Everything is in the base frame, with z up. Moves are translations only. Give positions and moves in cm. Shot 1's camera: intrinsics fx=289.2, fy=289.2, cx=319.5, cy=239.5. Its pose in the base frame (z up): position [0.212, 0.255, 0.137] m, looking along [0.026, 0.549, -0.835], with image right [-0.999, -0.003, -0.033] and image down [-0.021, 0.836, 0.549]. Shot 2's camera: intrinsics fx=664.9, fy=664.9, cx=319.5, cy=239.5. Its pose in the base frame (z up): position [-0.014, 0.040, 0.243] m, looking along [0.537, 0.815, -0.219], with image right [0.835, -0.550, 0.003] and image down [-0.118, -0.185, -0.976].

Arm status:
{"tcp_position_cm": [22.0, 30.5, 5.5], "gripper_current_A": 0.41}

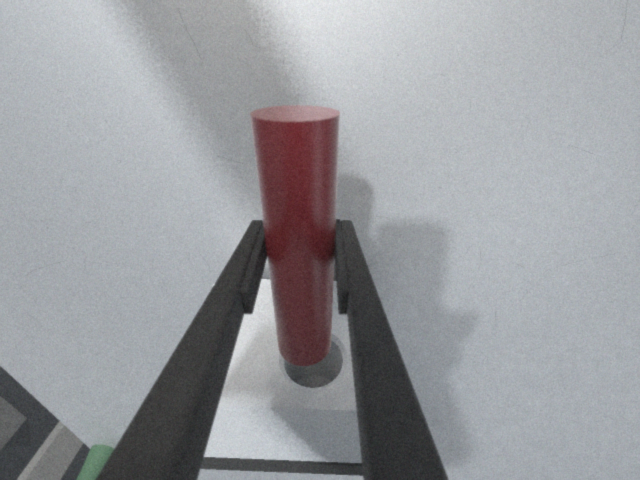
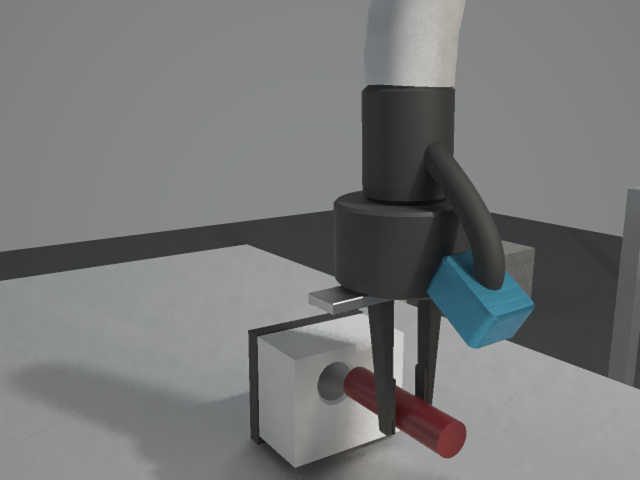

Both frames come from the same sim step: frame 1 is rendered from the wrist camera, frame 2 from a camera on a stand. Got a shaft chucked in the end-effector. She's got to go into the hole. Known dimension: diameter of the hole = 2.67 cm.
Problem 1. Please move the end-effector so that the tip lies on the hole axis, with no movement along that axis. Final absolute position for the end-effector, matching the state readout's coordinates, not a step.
[21.7, 30.5, 4.8]

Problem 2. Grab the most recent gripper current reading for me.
0.41 A

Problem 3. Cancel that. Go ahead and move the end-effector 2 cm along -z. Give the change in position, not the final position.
[0.0, 0.0, -2.0]
